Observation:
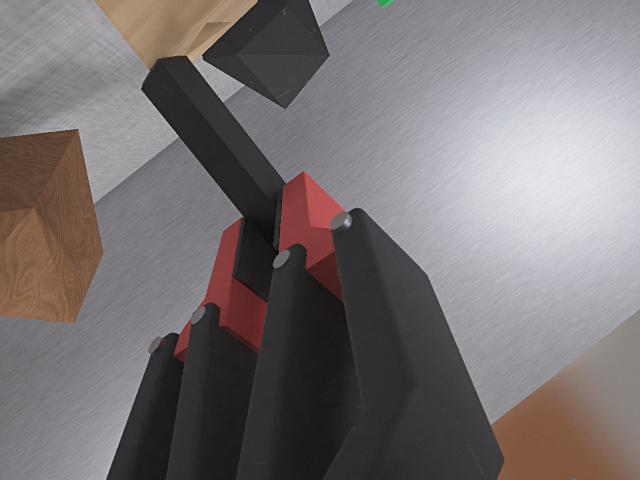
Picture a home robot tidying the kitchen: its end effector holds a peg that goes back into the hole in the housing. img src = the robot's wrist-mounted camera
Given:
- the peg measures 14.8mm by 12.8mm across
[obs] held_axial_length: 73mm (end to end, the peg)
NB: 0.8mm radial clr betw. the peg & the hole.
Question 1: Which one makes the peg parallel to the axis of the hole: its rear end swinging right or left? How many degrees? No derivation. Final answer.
0°
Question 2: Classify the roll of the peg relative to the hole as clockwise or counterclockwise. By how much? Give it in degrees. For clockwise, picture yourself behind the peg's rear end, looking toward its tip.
0°
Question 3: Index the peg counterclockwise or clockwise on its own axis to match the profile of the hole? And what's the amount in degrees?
0°
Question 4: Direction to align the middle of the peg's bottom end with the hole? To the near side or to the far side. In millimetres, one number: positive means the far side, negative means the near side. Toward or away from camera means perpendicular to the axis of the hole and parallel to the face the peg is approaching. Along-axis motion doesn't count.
+9.5
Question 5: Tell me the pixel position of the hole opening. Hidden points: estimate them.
(206, 34)
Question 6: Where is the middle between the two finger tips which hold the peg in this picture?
(288, 226)
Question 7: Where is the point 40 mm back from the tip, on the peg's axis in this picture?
(259, 191)
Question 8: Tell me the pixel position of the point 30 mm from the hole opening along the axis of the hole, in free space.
(276, 125)
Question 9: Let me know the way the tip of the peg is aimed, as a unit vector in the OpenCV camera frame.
[-0.61, -0.78, -0.17]
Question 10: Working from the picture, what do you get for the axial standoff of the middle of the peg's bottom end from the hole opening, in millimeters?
1.1 mm
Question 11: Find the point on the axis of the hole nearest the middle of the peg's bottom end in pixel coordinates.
(209, 38)
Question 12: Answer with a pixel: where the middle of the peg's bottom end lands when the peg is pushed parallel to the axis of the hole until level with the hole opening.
(157, 62)
